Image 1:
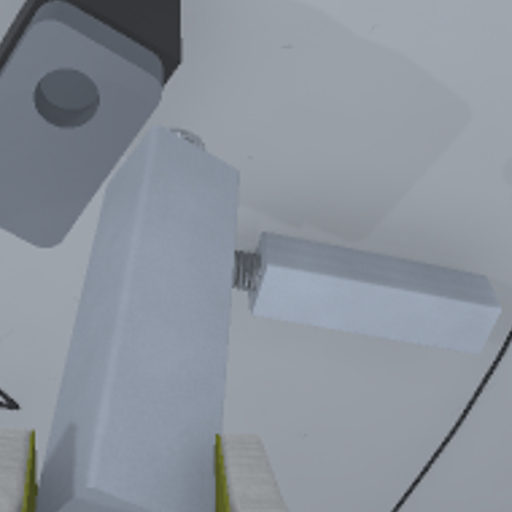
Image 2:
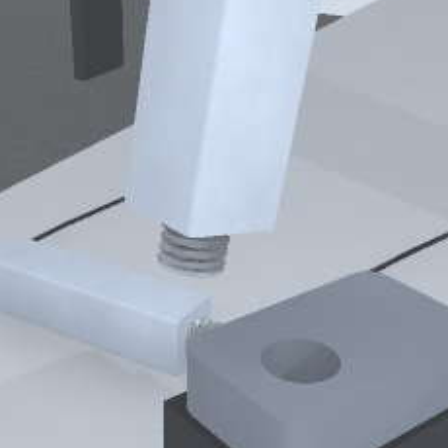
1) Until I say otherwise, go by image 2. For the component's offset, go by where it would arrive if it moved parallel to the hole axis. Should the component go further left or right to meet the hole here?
right
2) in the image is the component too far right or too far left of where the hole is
too far left
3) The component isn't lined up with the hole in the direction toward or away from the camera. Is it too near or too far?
Too far
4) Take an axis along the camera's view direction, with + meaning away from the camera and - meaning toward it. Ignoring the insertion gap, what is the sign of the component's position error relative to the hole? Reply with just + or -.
+
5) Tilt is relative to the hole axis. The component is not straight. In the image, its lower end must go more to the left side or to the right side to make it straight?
right
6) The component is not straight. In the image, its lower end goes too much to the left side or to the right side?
left
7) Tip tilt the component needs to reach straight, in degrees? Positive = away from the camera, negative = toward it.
+8°
